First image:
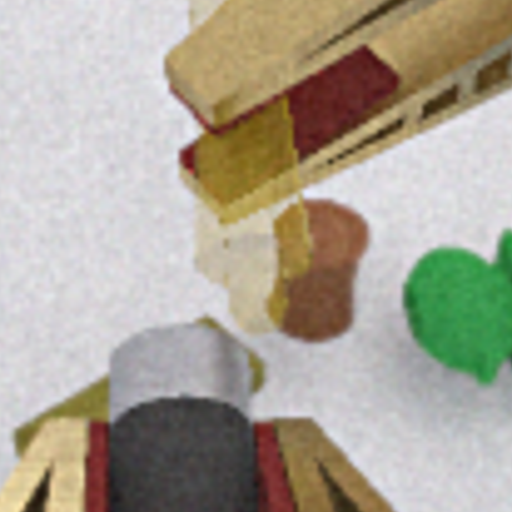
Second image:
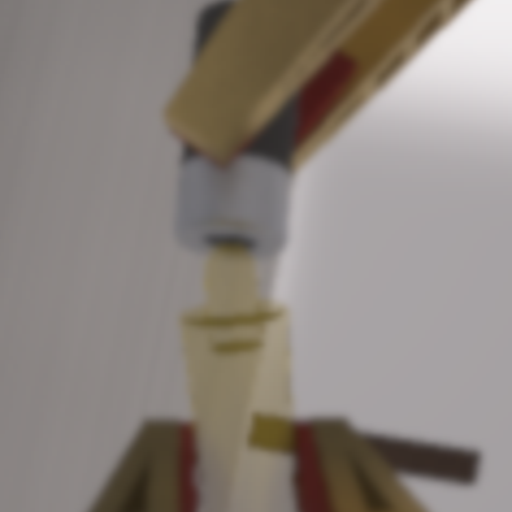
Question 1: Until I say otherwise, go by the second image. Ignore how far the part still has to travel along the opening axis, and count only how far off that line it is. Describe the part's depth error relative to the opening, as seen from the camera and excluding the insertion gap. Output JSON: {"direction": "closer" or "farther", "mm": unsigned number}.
{"direction": "closer", "mm": 6.6}

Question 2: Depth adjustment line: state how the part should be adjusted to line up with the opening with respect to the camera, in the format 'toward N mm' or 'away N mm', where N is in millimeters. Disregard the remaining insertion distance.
away 6.6 mm

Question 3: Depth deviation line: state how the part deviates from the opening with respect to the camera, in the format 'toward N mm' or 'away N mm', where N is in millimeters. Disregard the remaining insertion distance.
toward 6.6 mm

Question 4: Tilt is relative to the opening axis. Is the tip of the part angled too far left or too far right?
Too far left

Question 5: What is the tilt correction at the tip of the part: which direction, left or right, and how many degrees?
Right, 10°
